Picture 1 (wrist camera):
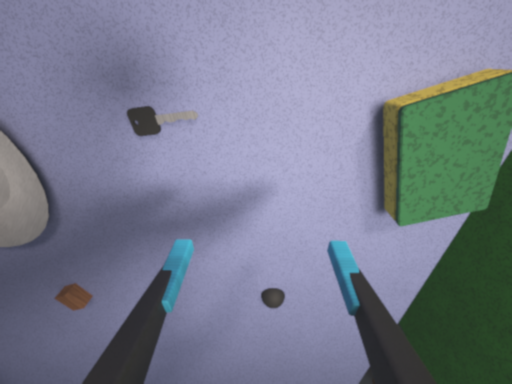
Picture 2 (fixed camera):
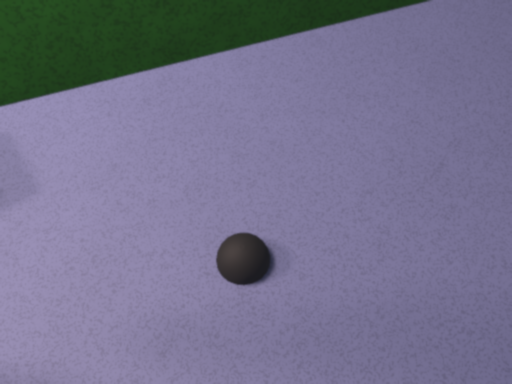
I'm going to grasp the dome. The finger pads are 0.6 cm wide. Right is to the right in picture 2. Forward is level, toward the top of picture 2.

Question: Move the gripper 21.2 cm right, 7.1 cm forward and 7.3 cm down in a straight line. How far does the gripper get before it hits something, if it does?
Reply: All the way
